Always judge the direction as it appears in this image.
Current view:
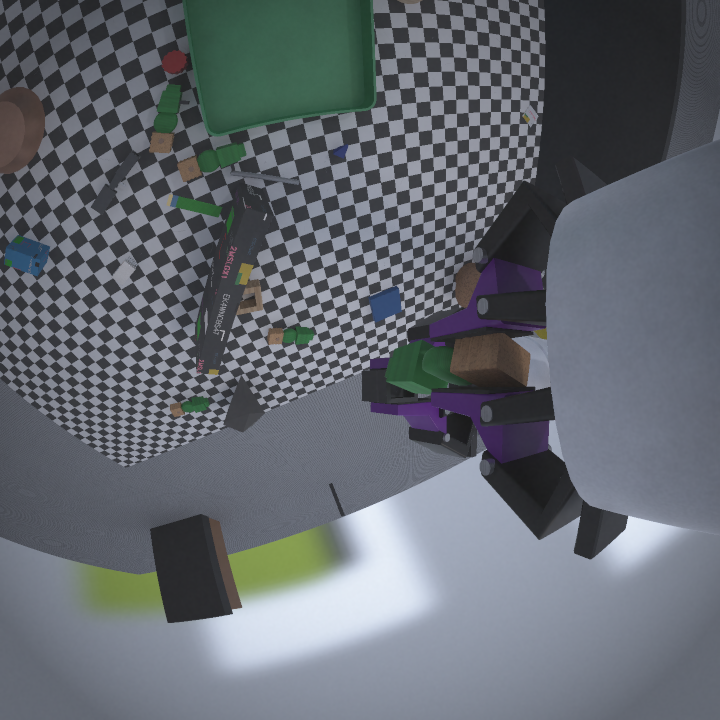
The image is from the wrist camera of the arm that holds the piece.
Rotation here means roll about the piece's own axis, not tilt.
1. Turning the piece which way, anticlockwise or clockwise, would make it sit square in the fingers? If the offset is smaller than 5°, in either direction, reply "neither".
Anticlockwise

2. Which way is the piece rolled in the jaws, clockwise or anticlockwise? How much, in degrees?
20° clockwise
